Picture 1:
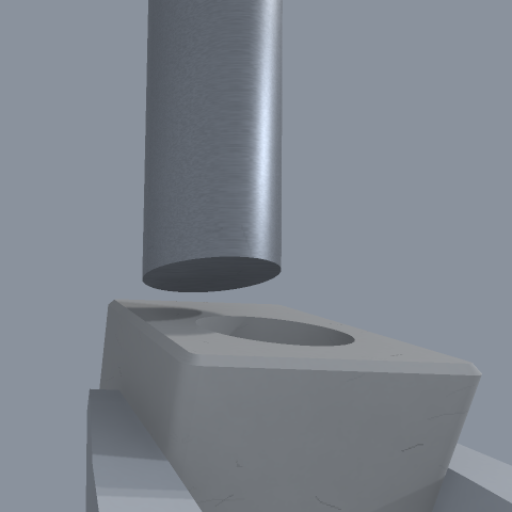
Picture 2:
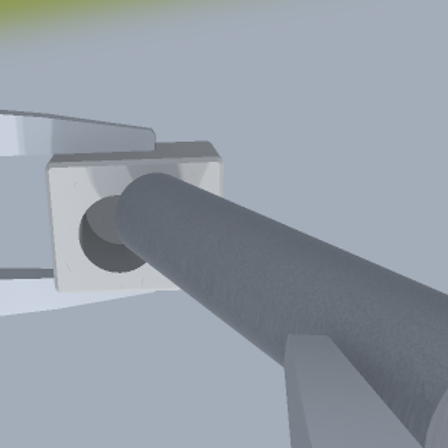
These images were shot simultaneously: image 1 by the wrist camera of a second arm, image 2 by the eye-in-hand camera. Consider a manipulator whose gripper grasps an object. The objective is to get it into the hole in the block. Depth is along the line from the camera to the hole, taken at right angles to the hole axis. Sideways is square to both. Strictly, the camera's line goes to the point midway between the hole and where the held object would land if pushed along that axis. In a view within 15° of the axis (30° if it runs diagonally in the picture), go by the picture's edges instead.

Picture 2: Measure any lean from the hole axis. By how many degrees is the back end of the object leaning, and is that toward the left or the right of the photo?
21.7°, toward the right.
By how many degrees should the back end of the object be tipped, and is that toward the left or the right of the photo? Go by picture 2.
21.7°, toward the left.
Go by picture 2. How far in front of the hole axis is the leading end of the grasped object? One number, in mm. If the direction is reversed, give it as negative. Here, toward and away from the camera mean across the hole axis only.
7
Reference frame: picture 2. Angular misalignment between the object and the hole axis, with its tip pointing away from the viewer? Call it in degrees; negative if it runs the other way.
0.7
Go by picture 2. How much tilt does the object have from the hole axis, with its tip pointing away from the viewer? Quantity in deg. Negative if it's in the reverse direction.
0.7
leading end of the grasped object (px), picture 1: (208, 276)
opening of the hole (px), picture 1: (270, 329)
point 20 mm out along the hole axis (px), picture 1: (299, 190)
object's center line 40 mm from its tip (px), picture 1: (211, 51)
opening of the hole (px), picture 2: (118, 234)
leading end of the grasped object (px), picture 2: (153, 214)
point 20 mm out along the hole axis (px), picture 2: (116, 258)
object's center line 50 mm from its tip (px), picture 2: (256, 275)
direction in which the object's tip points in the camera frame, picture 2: [-0.35, -0.36, 0.86]
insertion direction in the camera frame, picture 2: [0.02, -0.40, 0.92]
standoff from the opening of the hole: 7 mm
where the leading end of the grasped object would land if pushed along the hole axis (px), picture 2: (153, 208)
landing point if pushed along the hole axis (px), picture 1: (201, 316)
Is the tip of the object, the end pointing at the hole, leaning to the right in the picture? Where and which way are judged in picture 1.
Yes
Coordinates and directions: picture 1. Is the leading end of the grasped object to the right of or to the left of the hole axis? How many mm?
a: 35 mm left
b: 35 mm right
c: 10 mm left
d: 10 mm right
c
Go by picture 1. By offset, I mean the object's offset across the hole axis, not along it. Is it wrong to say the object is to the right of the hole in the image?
Yes
